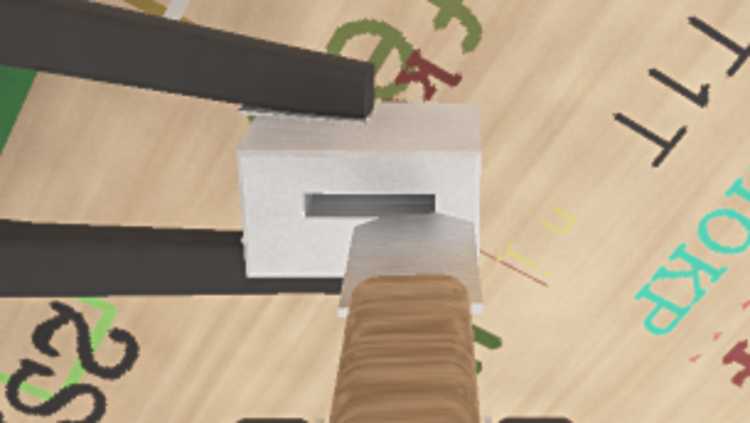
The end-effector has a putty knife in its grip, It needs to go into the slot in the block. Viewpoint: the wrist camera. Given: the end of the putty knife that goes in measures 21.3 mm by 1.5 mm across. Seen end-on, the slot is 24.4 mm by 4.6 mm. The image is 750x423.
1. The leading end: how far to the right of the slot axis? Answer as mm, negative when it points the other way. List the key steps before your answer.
Leading end at [414, 215], slot at [369, 206]
Gap along the axis ≈ 3.1 mm
Pushed straight in, it lands at [415, 210]
Its miss has a component of 45.8 px to the right
Scale that way ≈ 5.4 px/mm
Offset = 45.8 / 5.4 = 8.5 mm
=> 8.5
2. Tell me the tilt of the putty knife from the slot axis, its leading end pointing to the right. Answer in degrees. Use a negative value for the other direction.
-1
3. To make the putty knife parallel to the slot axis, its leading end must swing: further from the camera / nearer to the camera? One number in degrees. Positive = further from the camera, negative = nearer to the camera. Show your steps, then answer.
If it were straight, the putty knife would be seen about 20° from end-on
It's seen about 16° from end-on
Its back end leans 20 - 16 = 4° nearer to the camera, so its leading end points further from the camera
=> -4
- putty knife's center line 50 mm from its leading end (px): [410, 313]
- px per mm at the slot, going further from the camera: 5.1
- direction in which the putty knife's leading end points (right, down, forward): [-0.01, -0.41, 0.91]
